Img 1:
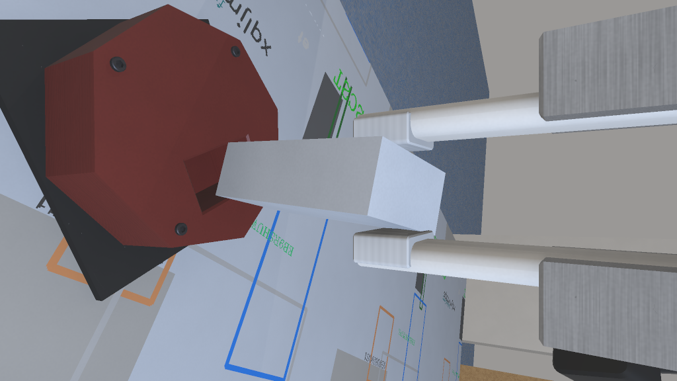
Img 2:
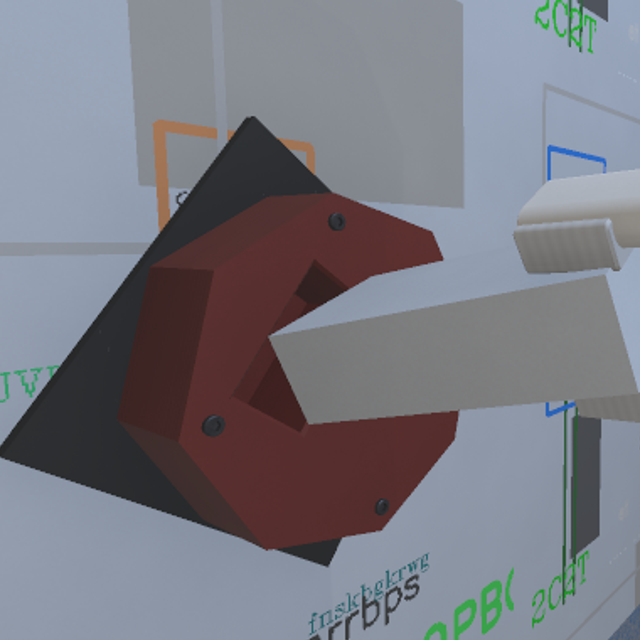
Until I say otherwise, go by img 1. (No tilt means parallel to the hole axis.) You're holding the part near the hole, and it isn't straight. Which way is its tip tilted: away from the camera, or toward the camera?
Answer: away

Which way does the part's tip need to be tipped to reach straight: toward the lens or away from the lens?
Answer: Toward the lens, by 14°.

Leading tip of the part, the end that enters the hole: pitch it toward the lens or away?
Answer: Toward the lens

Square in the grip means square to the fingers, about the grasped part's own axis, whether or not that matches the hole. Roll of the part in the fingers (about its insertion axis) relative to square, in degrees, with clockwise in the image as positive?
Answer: 13°

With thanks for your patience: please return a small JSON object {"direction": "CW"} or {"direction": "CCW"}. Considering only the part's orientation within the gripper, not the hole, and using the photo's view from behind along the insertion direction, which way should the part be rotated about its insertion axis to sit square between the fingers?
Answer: {"direction": "CCW"}

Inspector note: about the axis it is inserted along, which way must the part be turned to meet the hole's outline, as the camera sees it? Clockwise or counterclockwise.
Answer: counterclockwise

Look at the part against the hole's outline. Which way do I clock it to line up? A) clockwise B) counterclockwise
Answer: B

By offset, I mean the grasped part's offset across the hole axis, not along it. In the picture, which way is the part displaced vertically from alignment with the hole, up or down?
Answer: Down

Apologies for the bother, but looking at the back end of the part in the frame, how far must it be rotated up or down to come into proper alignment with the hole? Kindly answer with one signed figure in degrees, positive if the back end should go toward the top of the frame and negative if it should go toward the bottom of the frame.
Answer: +4°
